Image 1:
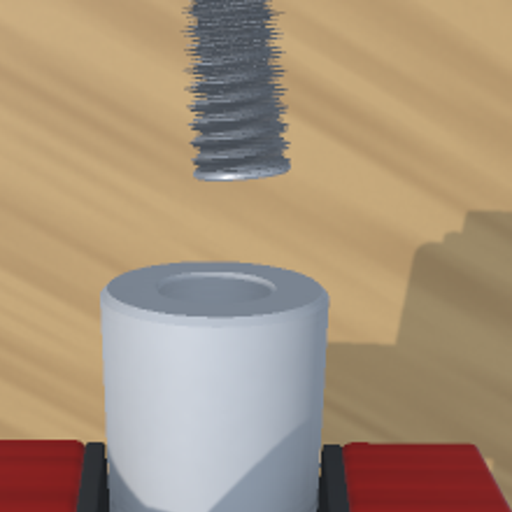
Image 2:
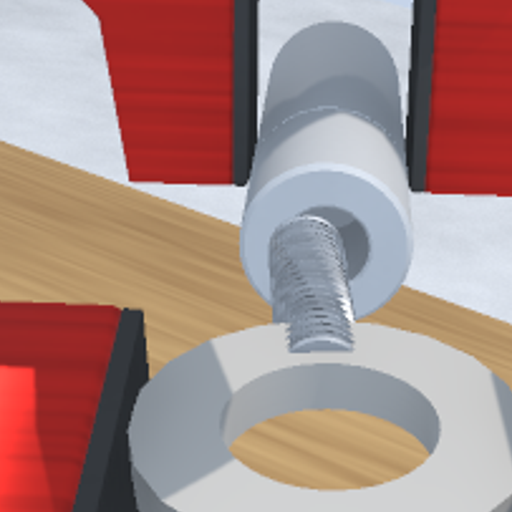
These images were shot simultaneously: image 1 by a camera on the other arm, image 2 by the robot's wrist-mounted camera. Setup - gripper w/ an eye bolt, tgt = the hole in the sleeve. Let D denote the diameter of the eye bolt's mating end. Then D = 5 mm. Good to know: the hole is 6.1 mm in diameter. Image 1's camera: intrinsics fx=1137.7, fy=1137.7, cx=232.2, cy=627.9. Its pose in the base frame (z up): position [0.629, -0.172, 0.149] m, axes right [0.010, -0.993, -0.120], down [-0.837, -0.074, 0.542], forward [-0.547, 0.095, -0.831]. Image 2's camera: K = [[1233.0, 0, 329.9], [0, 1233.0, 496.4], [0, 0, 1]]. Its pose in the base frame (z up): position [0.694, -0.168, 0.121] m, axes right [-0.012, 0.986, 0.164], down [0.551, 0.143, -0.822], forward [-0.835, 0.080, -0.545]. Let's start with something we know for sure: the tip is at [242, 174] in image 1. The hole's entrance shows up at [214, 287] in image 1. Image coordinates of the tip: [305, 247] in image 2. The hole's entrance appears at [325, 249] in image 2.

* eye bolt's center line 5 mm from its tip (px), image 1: [234, 61]
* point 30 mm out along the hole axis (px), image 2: [313, 494]
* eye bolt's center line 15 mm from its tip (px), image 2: [320, 371]
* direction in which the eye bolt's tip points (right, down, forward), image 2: [-0.07, -0.62, 0.78]
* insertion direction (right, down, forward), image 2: [0.02, -0.58, 0.81]
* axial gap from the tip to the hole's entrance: 6 mm
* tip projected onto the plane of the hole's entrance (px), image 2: [308, 210]
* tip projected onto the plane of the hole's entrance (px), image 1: [239, 301]

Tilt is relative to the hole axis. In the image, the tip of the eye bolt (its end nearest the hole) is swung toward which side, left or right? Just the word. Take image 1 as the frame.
right

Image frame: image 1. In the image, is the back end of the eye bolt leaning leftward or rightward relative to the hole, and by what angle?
Leftward, 5°

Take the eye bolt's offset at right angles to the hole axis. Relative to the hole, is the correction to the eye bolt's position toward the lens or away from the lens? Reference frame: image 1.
Away from the lens

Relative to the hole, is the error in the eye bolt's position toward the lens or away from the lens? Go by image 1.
Toward the lens

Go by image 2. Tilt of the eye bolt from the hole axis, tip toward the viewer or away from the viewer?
toward

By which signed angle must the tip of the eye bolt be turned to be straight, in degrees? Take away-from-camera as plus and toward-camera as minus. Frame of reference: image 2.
+3°
